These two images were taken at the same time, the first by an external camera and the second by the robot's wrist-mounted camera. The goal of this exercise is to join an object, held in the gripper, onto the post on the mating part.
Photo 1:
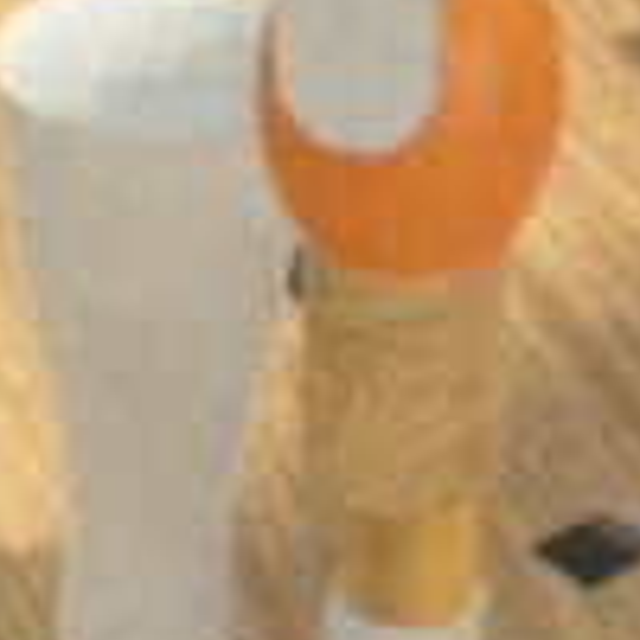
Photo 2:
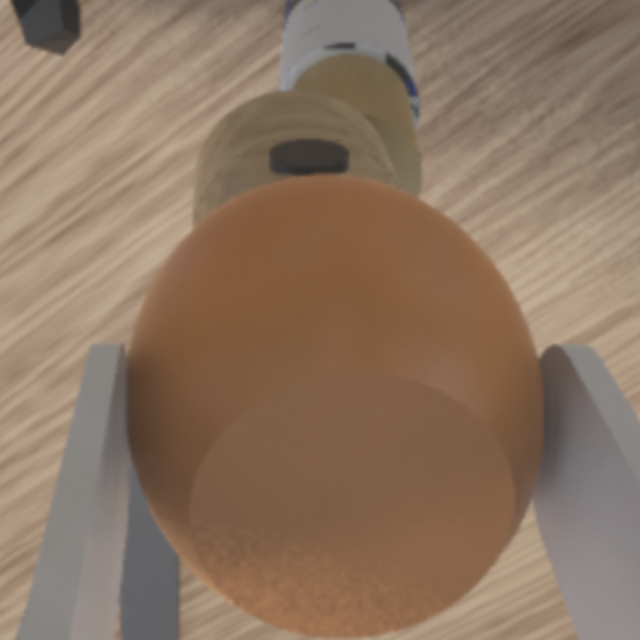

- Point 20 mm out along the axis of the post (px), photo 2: (355, 241)
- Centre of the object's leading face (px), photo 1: (400, 465)

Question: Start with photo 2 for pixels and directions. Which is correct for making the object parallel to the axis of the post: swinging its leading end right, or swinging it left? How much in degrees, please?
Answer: Right, 5°

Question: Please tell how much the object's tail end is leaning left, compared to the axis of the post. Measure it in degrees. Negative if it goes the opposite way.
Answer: -5

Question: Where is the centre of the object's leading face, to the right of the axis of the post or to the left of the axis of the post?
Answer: Left
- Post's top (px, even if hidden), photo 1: (416, 443)
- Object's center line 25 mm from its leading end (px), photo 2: (304, 254)
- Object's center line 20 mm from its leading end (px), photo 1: (403, 343)
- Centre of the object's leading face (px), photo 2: (292, 184)
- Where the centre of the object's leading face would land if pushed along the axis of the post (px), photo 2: (292, 179)
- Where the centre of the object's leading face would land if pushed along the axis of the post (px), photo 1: (399, 474)

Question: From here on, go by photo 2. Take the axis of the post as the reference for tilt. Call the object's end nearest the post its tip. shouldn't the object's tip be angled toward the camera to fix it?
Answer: yes

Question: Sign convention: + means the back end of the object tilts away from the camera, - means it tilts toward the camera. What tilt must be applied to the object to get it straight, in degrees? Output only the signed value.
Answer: +4
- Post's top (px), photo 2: (351, 179)
